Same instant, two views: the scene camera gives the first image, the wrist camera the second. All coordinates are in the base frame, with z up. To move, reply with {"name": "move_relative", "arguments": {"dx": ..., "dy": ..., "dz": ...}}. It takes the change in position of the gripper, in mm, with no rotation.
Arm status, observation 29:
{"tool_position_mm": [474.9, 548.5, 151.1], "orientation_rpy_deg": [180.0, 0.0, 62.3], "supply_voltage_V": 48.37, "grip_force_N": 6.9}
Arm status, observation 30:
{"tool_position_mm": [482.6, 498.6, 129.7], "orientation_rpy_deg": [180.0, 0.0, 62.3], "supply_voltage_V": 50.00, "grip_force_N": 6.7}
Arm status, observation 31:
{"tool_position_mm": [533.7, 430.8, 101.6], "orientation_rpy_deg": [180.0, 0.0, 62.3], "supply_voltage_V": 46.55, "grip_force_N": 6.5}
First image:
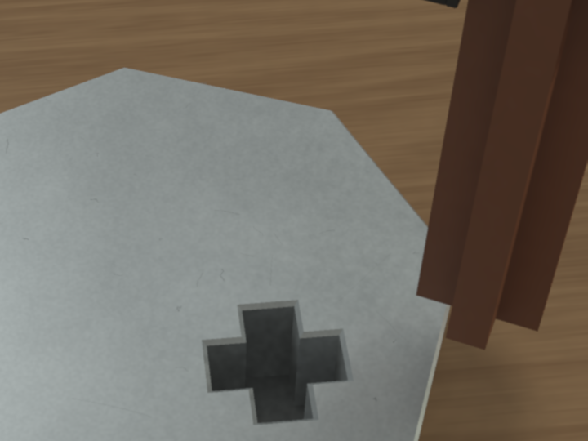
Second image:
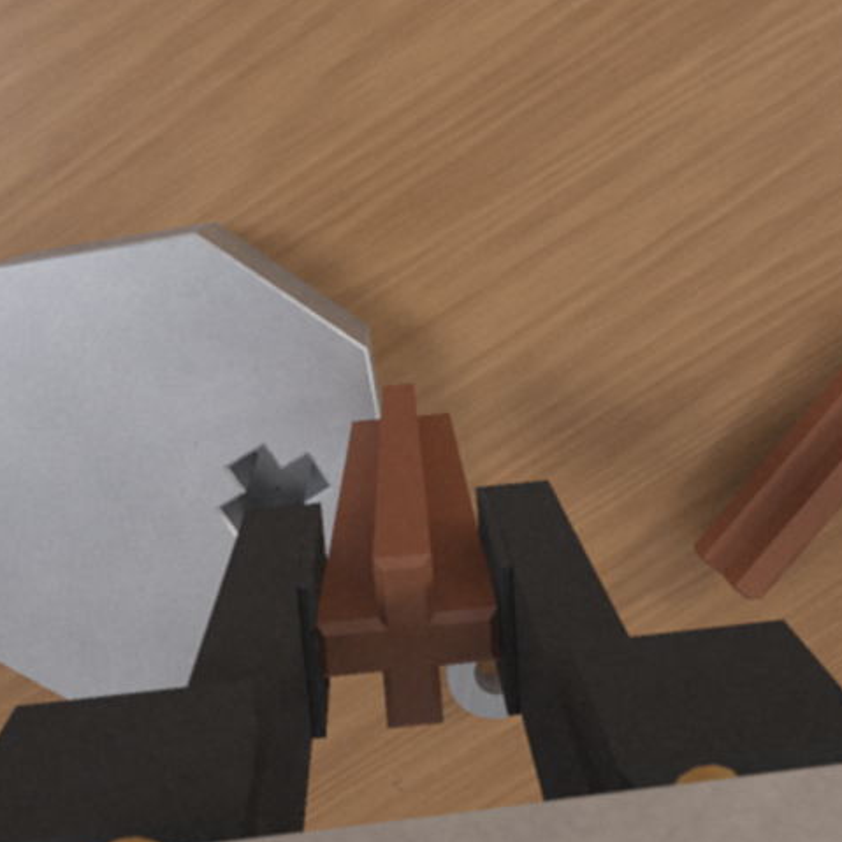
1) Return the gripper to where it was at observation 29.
{"name": "move_relative", "arguments": {"dx": -58.8, "dy": 117.7, "dz": 49.5}}
